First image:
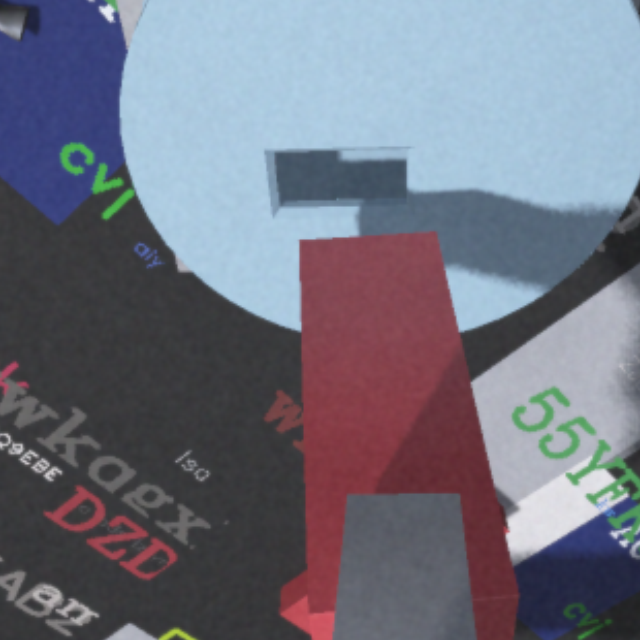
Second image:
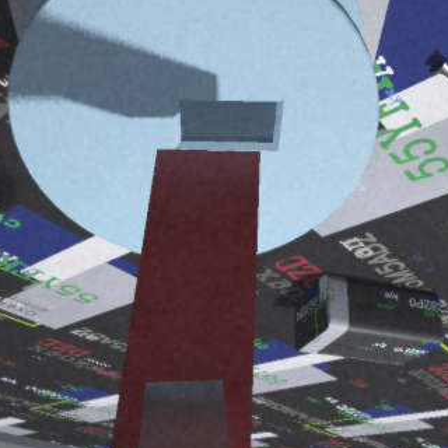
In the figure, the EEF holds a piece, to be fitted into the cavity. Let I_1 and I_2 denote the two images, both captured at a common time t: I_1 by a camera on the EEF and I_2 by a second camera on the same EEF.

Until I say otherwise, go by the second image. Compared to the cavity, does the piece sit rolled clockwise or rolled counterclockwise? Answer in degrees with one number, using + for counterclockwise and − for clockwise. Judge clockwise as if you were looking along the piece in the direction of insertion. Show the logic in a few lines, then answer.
Across its tip, its midline runs from x=159, y=166 to x=259, y=169
Matched to the cavity, that would run from x=159, y=165 to x=258, y=169
So it's rolled about 1° counterclockwise
Final answer: 1
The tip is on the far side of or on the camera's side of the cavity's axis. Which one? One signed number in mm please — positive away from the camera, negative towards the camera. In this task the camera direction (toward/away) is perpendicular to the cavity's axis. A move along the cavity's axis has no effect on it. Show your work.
The second image: tip at x=208, y=167, cavity at x=227, y=125
The first image: tip at x=369, y=262, cavity at x=342, y=183
Let g be the gap along the axis, d the offset away from the second image's camera, and s the offset to the right in the second image
s ≈ -3.7 mm
In the second image it looks 8.4 mm out along the axis: 0.58 g + 0.81 d + 0.02 s = 8.4
In the first image it looks 11.9 mm out along the axis: 0.57 g - 0.82 d = 11.9
Solving: g = 17.7 mm, d = -2.2 mm
Final answer: -2.2
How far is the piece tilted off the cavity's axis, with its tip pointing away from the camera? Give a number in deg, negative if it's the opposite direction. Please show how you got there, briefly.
If it were straight, the piece would be seen about 39° from end-on
It's seen about 45° from end-on
Its tail end leans 45 - 39 = 6° away from the camera, so its tip points towards the camera
Final answer: -6
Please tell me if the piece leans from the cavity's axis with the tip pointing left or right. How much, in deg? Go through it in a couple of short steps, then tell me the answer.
Tip at x=208, y=167
30 mm back along its center line: x=198, y=286
If it were straight, that would be at x=203, y=277
The difference has a component of 5.4 px left
At about 5.51 px/mm, that's 5.4 / 5.51 = 1.0 mm
Its tail end leans asin(1.0 / 30) = 2° that way, so its tip points right
Final answer: 2 degrees right
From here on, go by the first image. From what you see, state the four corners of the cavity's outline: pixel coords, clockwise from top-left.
x=273, y=156, x=408, y=153, x=407, y=209, x=279, y=212
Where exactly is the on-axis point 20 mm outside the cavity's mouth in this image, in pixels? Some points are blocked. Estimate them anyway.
x=345, y=261
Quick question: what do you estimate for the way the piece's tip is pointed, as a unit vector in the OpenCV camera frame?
[-0.10, -0.69, 0.72]
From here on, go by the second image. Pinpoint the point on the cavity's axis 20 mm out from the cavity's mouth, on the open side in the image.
x=225, y=184
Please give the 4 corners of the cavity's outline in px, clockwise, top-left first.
x=178, y=103, x=277, y=105, x=272, y=146, x=180, y=144
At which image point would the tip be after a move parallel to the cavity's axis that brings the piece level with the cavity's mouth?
x=211, y=116
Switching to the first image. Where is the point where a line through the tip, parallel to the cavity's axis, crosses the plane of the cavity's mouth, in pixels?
x=365, y=194
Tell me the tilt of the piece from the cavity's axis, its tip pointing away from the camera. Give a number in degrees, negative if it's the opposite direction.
5
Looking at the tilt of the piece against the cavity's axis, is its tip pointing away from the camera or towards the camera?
away
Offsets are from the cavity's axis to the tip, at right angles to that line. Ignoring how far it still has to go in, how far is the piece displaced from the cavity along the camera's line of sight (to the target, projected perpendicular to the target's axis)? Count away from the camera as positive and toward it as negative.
+2.3 mm
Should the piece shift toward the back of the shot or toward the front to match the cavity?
Toward the front
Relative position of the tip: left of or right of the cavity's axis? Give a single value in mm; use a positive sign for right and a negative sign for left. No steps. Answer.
3.6
